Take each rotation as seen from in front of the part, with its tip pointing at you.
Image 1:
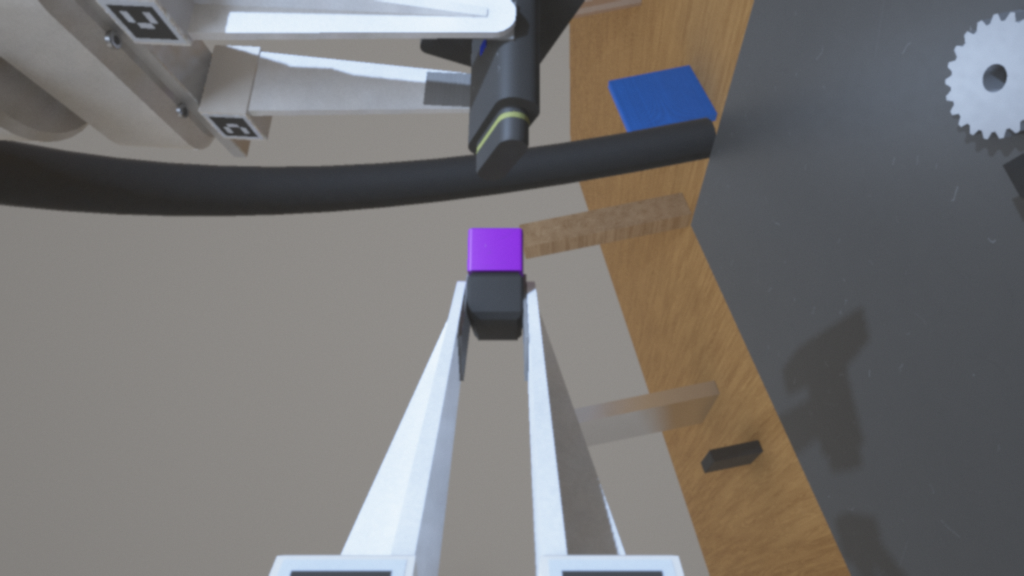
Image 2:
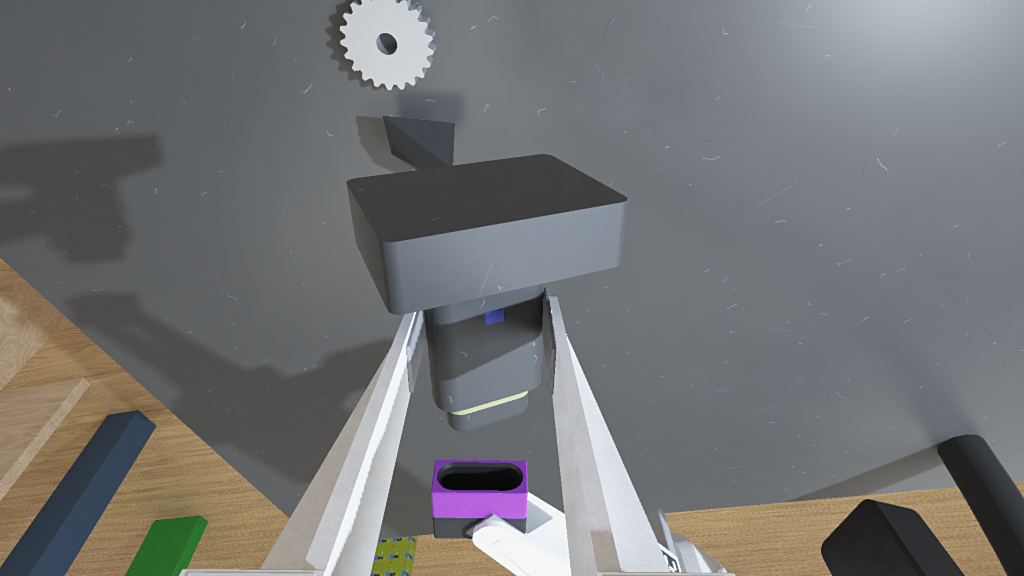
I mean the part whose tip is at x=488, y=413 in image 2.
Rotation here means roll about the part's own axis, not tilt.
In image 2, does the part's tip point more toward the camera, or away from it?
Away
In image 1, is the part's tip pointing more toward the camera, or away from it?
Toward
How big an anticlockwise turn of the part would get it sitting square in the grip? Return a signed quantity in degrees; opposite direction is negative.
24
